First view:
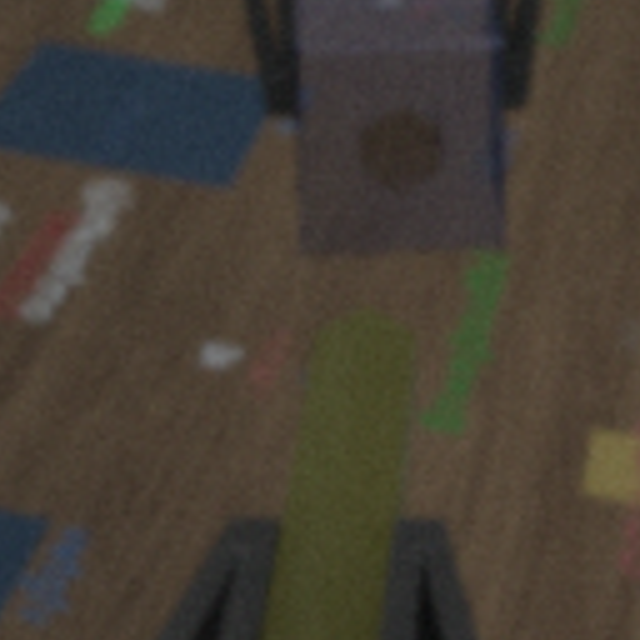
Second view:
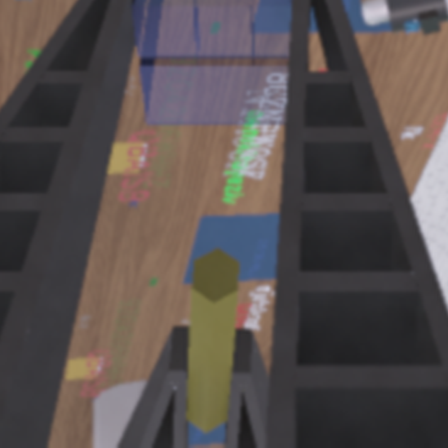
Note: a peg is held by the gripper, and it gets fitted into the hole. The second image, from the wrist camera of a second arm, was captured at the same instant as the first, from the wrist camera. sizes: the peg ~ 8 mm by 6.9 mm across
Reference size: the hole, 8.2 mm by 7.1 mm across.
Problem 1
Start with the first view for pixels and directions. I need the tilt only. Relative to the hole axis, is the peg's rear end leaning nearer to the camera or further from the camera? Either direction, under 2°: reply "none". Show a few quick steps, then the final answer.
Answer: If it were straight, the peg would be seen about 24° from end-on
It's seen about 28° from end-on
Its rear end leans 28 - 24 = 4° further from the camera, so its leading end points nearer to the camera
Final answer: further
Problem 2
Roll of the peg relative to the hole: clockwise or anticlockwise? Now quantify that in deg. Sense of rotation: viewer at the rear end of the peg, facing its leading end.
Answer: 0°
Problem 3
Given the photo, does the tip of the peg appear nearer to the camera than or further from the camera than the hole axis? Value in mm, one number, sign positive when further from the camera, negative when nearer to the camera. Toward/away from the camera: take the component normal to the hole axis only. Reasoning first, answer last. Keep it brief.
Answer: The first view: leading end at (367, 357), hole at (401, 151)
The second view: leading end at (215, 274), hole at (226, 58)
Let g be the gap along the axis, d the offset away from the first view's camera, and s the offset to the right in the first view
s ≈ -3.5 mm
In the first view it looks 14.0 mm out along the axis: 0.34 g + 0.94 d + 0.02 s = 14.0
In the second view it looks 29.7 mm out along the axis: 0.6 g - 0.79 d + 0.13 s = 29.7
Solving: g = 47.4 mm, d = -2.2 mm
Final answer: -2.2
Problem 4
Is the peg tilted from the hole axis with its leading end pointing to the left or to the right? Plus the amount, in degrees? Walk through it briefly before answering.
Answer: Leading end at (367, 357)
30 mm back along its center line: (332, 603)
If it were straight, that would be at (374, 575)
The difference has a component of 43.6 px to the left
At about 17.09 px/mm, that's 43.6 / 17.09 = 2.6 mm
Its rear end leans asin(2.6 / 30) = 5° that way, so its leading end points to the right
Final answer: right, 5°
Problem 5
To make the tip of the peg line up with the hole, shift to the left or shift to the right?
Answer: right
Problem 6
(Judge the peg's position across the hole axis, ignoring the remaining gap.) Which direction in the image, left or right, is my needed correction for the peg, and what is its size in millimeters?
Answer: Right, 3.5 mm
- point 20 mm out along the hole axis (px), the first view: (407, 236)
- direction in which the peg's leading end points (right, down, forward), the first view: [0.02, -0.24, 0.97]
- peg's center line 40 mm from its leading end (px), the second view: (208, 390)
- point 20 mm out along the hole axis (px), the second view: (233, 150)
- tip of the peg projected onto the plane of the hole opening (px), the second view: (197, 72)
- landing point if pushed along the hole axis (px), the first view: (359, 128)
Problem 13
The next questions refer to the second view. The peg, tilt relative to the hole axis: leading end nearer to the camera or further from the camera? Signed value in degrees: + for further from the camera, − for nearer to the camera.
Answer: -4
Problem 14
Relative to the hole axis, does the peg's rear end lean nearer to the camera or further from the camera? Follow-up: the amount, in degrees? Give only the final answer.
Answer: further, 4°
